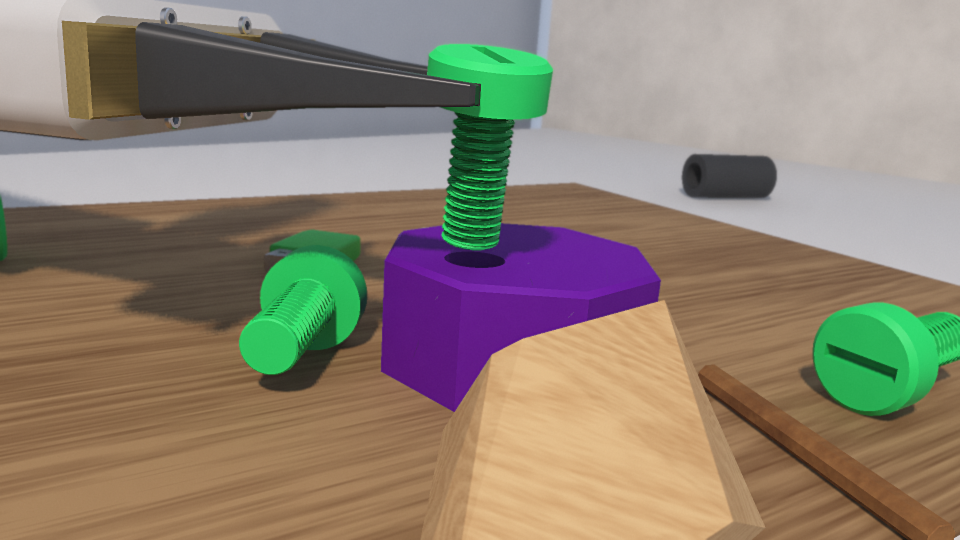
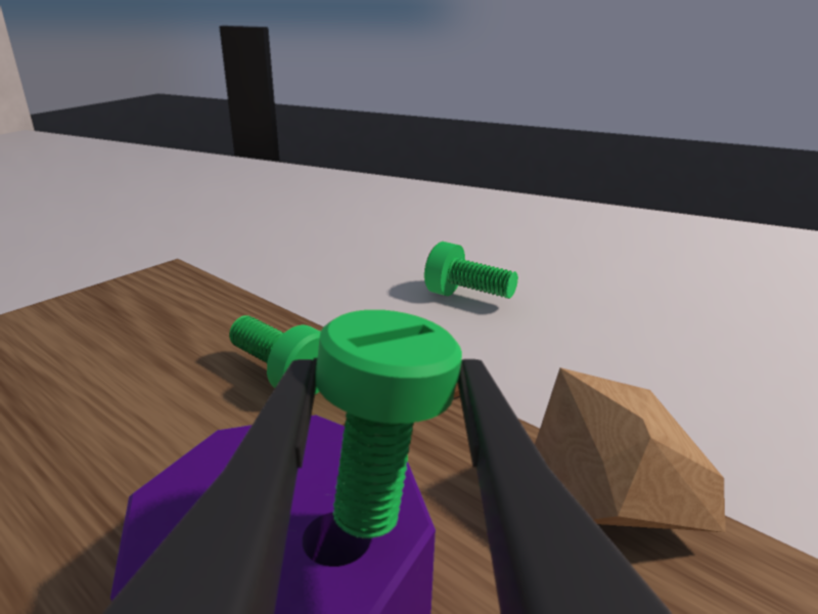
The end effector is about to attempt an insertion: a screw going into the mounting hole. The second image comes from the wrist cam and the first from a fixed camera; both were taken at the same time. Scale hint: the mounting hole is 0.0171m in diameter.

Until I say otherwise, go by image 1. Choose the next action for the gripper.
Tilt the screw's top 2.9° to the left and 8.8° further from the camera, pivoting on its tip. Shift the screw 2 mm to the right and 7 mm further from the camera. Then push it straight in.
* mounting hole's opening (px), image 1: [474, 259]
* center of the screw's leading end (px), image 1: [470, 239]
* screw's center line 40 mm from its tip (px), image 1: [487, 90]
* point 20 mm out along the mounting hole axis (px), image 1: [479, 188]
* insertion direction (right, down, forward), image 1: [-0.07, 0.96, 0.27]
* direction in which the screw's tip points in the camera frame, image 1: [-0.11, 0.90, 0.42]
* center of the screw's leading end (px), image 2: [365, 515]
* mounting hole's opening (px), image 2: [336, 537]
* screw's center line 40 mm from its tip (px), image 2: [387, 370]
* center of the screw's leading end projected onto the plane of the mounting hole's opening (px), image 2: [365, 537]
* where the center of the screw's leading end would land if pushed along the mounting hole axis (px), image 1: [468, 265]

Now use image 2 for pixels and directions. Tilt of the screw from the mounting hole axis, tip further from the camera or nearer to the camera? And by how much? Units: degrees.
nearer, 4.4°
